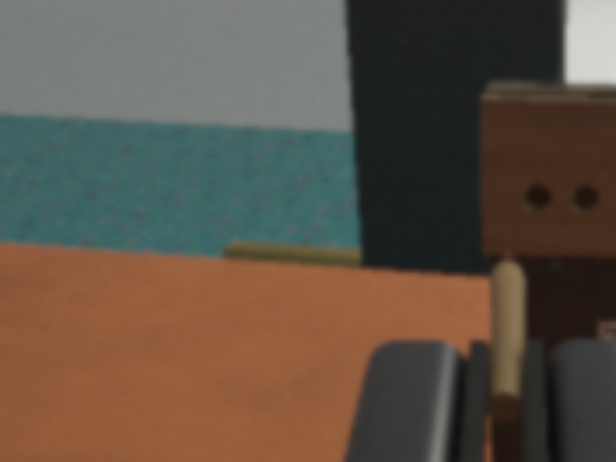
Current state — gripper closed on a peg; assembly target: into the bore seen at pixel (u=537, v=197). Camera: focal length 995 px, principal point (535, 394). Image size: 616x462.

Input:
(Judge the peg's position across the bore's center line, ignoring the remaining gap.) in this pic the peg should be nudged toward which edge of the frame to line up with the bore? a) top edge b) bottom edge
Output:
b
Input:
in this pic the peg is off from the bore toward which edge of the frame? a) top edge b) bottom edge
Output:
a
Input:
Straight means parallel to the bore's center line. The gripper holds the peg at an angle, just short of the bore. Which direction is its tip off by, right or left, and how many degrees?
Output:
Left, 3 degrees
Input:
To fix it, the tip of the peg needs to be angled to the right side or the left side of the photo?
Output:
It needs to be angled to the right side.
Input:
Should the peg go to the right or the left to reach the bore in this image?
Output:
The right
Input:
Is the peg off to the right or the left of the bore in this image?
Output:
The left
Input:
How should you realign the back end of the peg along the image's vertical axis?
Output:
Tilt it up
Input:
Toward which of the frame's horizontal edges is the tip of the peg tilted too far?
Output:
Toward the top edge
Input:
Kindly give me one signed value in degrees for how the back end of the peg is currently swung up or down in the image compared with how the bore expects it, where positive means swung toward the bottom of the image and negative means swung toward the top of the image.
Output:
+8°
